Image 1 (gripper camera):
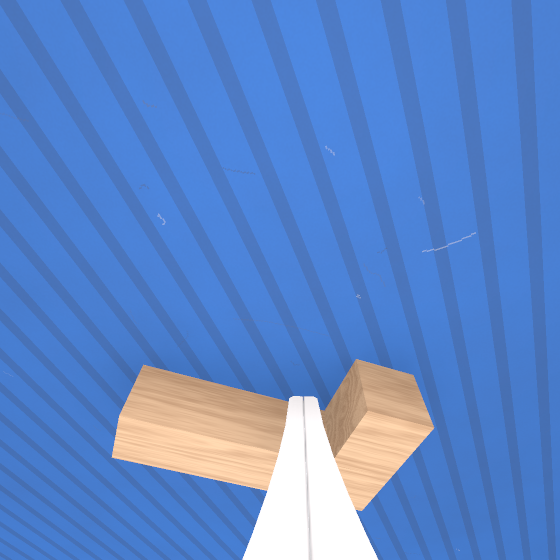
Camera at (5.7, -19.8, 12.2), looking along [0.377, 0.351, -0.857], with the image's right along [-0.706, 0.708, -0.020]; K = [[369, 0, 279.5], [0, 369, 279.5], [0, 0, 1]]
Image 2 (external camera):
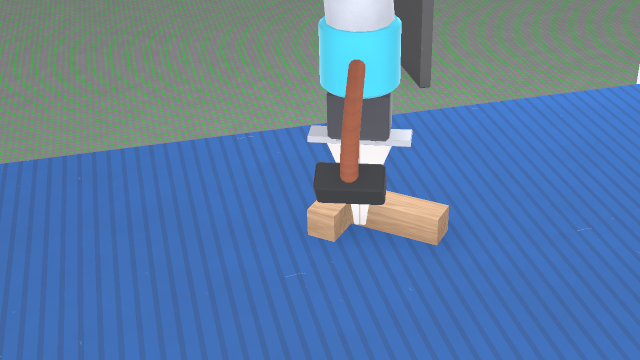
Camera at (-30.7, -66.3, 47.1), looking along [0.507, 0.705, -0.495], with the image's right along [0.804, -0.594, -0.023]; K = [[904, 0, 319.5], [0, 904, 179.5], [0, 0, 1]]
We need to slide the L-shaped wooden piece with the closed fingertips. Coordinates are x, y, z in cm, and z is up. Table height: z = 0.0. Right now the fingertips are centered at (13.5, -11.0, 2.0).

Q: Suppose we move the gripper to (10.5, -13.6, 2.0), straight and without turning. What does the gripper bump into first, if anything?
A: Nothing

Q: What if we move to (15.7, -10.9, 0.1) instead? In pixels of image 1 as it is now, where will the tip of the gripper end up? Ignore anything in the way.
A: (268, 391)
